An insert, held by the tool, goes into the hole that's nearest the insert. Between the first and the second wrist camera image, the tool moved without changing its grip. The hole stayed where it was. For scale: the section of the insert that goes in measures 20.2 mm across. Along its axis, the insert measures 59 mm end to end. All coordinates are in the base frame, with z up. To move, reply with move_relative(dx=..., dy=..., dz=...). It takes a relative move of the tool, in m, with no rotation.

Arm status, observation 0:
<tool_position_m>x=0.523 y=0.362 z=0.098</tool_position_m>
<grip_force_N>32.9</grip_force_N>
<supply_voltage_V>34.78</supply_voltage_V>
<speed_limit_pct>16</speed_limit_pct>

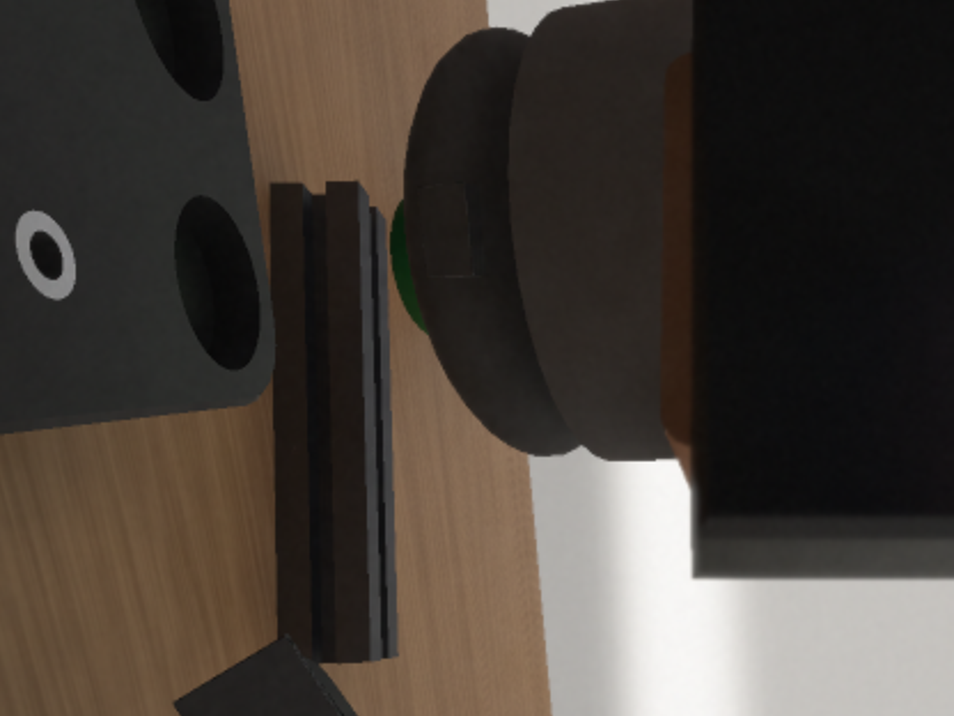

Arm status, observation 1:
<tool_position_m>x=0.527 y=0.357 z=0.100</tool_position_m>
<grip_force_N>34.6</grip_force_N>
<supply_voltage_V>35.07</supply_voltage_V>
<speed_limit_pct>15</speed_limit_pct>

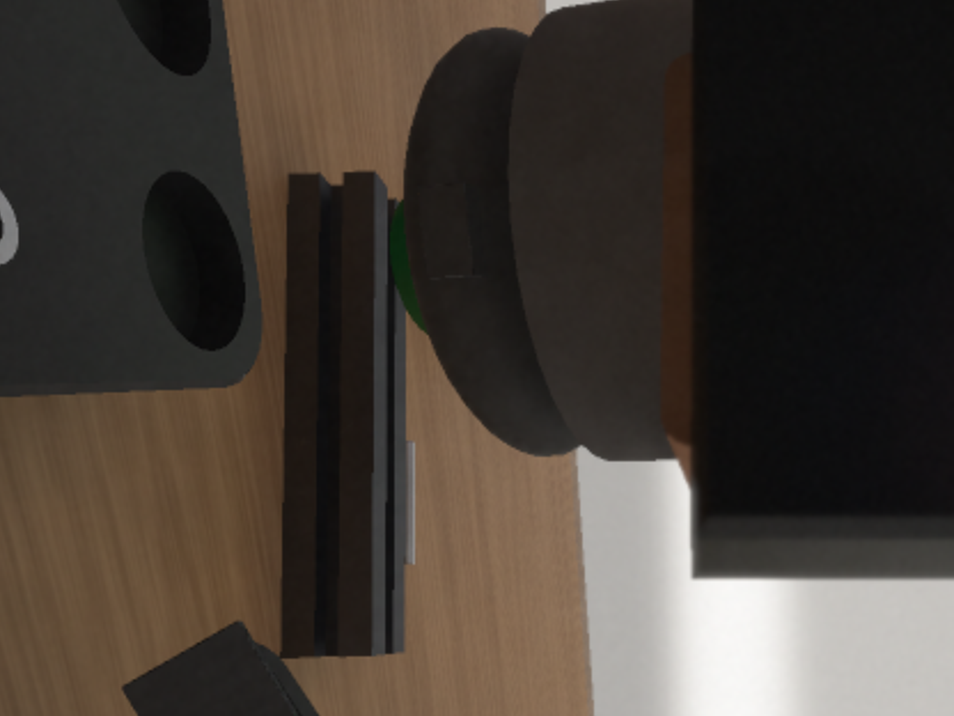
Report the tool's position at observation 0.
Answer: x=0.523 y=0.362 z=0.098
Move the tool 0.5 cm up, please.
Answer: move_relative(dx=0.000, dy=0.000, dz=0.005)
